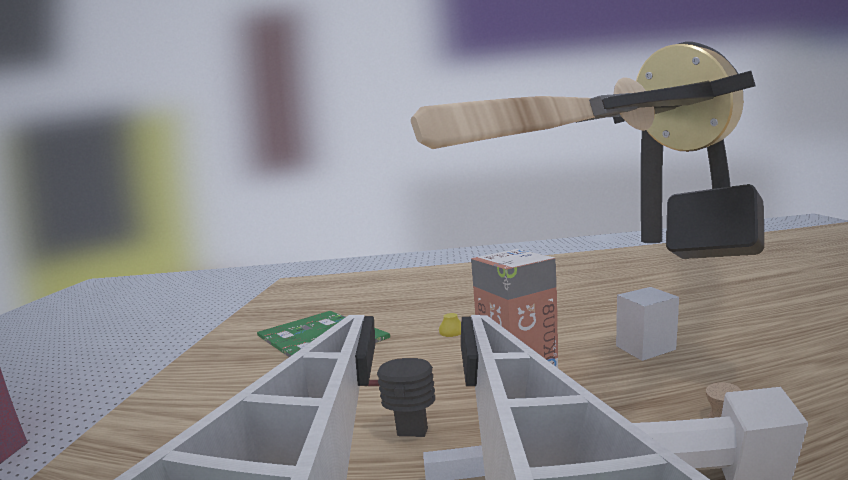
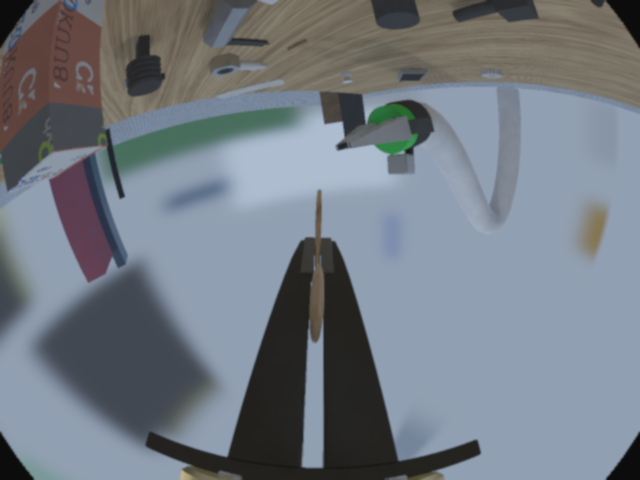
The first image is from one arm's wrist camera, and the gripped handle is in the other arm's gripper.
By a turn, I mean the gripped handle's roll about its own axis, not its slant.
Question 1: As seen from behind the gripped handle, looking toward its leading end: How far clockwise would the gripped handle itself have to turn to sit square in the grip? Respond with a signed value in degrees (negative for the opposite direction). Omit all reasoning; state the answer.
-5
